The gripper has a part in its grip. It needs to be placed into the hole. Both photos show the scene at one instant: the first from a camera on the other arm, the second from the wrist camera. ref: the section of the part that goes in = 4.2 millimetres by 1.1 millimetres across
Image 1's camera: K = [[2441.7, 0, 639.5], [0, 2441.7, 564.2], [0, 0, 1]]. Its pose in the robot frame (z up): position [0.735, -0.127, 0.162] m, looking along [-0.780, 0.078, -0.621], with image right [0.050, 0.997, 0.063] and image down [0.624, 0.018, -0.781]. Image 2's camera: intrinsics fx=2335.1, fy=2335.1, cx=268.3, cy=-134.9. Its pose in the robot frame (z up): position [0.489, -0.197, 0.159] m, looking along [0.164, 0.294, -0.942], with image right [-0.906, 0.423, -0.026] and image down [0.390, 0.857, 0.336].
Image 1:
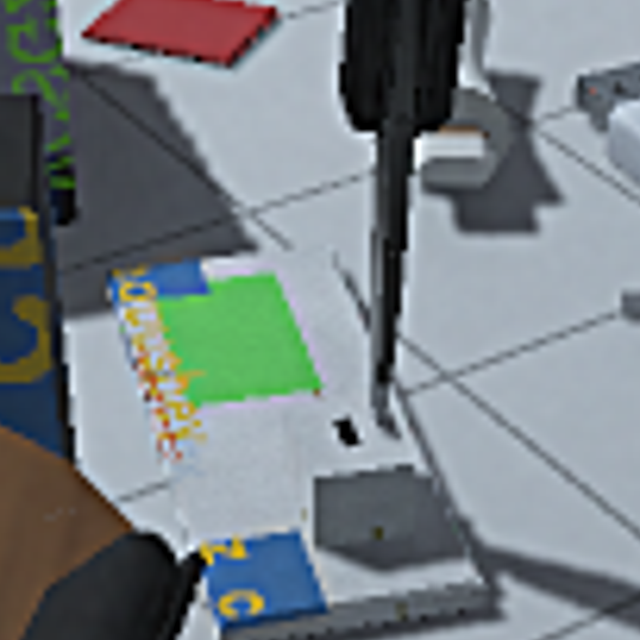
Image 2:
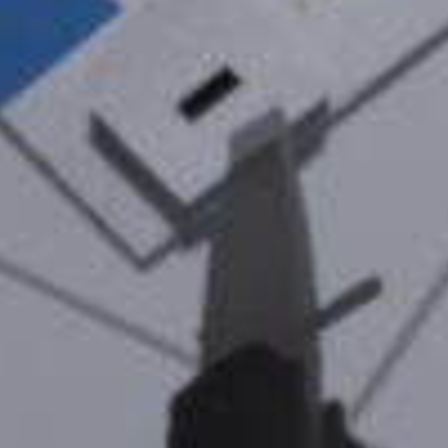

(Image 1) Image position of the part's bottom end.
[378, 414]
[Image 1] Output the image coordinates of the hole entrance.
[347, 432]
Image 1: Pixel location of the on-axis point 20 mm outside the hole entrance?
[345, 268]
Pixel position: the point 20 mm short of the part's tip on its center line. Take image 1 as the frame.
[388, 249]
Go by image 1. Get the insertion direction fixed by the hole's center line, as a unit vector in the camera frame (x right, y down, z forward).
[-0.06, 0.78, 0.62]
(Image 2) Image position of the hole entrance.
[208, 94]
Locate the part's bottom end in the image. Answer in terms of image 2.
[257, 124]
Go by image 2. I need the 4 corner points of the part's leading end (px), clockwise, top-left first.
[228, 134], [277, 102], [286, 113], [237, 145]
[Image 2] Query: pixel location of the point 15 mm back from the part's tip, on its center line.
[258, 238]
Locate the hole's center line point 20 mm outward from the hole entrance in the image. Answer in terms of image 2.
[192, 235]
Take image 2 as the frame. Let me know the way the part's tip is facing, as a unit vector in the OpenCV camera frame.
[-0.01, -0.38, 0.93]
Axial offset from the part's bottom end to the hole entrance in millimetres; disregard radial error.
0.8 mm
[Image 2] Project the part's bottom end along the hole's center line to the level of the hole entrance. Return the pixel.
[257, 119]
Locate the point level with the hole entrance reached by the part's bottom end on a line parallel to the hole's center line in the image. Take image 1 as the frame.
[378, 420]
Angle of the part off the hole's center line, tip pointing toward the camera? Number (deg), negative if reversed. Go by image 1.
1
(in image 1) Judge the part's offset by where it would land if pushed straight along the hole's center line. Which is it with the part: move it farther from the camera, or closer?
Move it closer to the camera, 2.2 mm.
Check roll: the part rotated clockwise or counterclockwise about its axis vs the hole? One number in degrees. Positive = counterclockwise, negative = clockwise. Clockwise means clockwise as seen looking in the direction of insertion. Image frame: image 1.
-5
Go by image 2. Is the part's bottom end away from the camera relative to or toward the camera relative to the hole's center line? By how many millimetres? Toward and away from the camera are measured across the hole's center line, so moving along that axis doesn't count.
away, 1.5 mm
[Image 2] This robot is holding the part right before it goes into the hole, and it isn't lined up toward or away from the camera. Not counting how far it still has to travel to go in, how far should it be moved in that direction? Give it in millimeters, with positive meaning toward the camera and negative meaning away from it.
+1.5 mm
